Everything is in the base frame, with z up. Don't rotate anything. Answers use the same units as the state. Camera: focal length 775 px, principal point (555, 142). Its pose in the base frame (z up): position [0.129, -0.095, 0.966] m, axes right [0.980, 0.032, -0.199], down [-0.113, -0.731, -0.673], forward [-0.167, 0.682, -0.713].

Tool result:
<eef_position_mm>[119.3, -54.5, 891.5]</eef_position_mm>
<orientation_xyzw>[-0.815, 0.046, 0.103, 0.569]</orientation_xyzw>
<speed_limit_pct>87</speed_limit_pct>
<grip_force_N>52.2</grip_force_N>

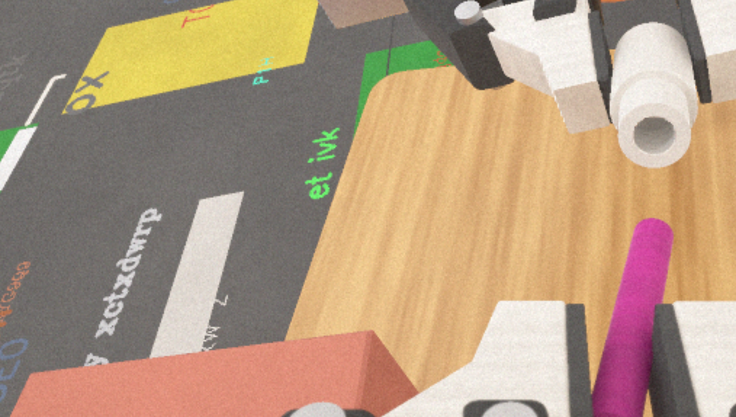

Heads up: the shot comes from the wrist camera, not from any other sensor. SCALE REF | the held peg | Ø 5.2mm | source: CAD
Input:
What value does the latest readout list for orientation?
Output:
[-0.815, 0.046, 0.103, 0.569]
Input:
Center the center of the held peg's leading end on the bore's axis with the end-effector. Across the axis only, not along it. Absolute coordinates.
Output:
[120.6, -51.3, 900.2]
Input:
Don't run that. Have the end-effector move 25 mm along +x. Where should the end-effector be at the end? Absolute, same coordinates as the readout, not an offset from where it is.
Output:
[144.3, -54.5, 891.5]
